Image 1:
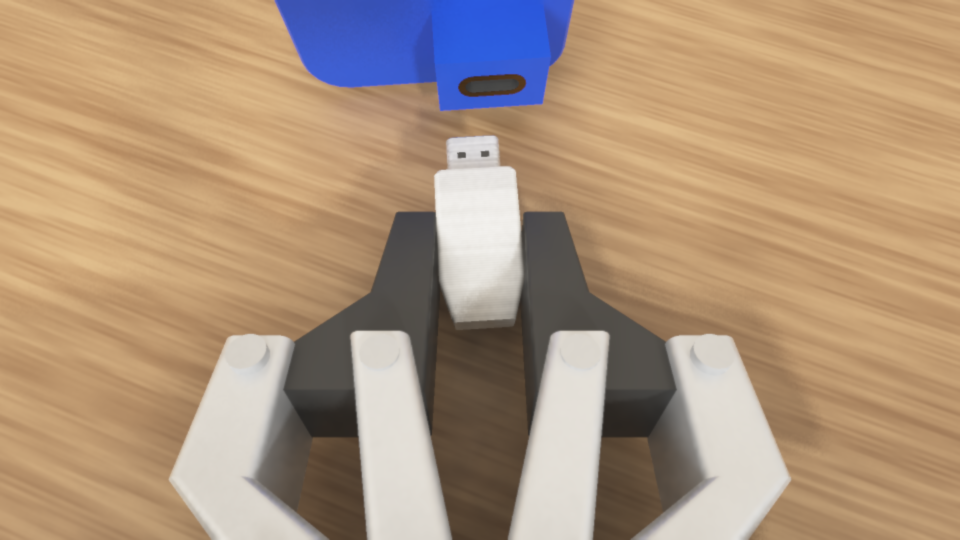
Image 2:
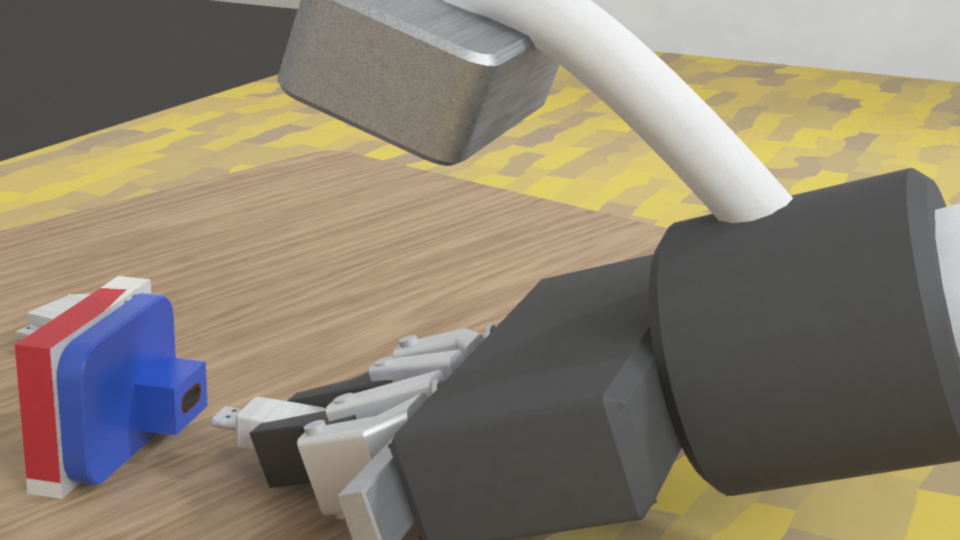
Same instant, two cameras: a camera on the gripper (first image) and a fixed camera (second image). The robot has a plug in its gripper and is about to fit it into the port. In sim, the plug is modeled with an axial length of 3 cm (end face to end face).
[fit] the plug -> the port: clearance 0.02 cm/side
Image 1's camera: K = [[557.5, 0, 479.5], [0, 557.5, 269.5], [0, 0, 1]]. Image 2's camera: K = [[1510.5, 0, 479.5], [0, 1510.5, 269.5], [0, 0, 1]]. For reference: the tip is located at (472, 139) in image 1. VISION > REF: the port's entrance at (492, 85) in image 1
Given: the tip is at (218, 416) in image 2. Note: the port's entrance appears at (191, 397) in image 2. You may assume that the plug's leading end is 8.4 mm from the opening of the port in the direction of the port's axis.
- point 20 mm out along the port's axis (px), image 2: (270, 407)
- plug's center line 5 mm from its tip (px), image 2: (237, 419)
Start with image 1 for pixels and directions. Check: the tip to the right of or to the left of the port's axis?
left
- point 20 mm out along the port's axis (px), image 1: (503, 197)
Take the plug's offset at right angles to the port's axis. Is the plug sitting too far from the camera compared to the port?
Yes
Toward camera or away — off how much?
2 mm away from the camera.
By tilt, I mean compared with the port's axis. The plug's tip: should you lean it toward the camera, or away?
away
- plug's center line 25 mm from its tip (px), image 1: (482, 291)
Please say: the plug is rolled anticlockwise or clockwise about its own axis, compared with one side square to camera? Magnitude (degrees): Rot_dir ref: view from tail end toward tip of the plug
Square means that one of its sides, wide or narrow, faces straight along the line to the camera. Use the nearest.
clockwise, 1°
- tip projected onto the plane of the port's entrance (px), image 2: (184, 411)
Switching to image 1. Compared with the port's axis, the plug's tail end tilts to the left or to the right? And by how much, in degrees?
left, 1°
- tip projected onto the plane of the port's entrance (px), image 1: (468, 94)
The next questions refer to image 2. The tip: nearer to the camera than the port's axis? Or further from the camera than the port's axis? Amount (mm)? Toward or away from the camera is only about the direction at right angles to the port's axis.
nearer, 3 mm
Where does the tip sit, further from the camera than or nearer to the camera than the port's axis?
nearer
